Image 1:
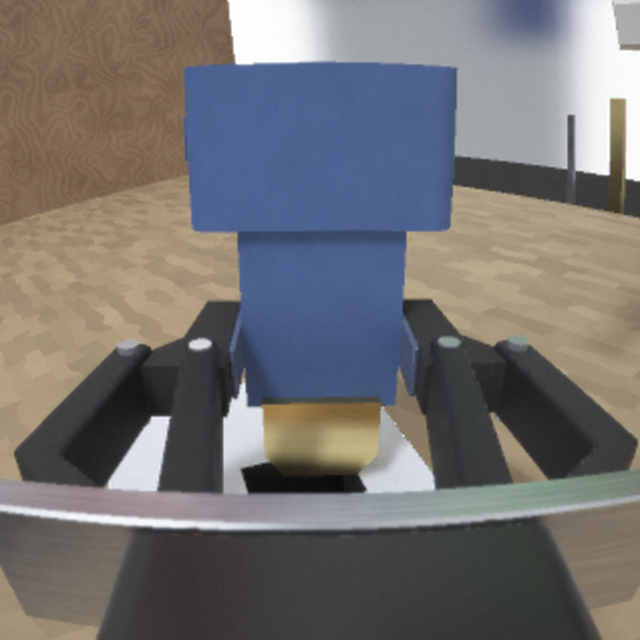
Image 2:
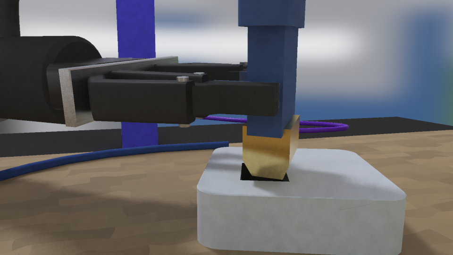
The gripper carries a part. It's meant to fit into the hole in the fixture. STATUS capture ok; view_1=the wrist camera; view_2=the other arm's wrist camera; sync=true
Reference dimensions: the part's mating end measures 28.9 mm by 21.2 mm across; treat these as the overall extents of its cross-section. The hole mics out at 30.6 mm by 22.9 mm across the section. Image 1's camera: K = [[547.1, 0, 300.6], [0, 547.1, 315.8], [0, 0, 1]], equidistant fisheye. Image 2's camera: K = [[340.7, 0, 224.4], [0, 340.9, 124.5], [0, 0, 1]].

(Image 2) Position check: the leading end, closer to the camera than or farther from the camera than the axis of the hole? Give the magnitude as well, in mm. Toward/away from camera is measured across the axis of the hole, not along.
closer, 6.4 mm

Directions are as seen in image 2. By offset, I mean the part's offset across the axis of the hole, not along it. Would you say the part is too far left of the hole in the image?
No

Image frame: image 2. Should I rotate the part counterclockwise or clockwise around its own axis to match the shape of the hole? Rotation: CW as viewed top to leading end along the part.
counterclockwise

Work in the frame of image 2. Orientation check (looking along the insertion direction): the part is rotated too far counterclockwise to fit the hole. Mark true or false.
False

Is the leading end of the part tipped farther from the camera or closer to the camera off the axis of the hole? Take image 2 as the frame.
farther

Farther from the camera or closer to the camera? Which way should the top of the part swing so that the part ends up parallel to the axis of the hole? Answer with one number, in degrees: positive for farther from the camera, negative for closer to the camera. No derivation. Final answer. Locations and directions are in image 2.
5
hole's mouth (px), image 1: (301, 480)
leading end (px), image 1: (319, 459)
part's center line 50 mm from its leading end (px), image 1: (321, 291)
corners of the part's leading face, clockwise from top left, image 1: (285, 444), (352, 443), (356, 474), (283, 475)
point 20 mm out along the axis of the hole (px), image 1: (293, 421)
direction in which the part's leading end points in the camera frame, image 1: [0.01, 0.92, 0.39]
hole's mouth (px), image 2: (263, 171)
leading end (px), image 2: (271, 170)
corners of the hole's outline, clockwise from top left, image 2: (242, 162), (283, 163), (289, 181), (240, 180)
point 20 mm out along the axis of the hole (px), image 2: (264, 132)
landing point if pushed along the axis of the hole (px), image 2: (271, 175)
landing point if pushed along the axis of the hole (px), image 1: (320, 466)
